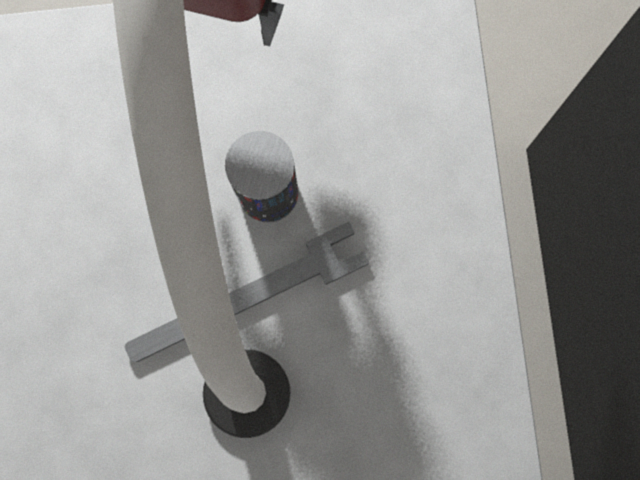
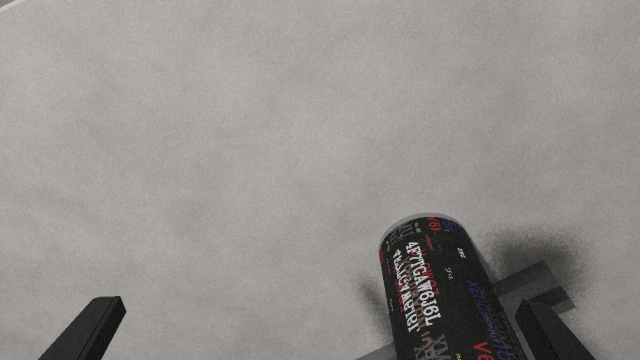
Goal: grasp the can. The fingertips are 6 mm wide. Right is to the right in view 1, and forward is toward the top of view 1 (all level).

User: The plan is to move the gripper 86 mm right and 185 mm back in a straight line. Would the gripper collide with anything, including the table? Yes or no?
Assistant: No
